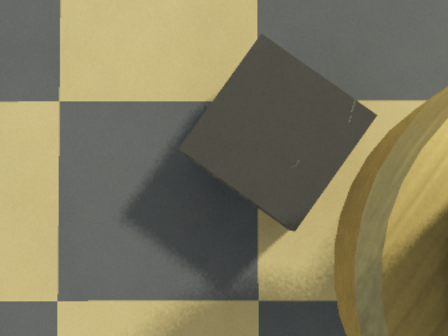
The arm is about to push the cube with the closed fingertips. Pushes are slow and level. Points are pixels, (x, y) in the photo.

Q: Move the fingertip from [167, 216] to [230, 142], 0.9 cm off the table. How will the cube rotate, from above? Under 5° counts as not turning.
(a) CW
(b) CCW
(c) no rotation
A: a
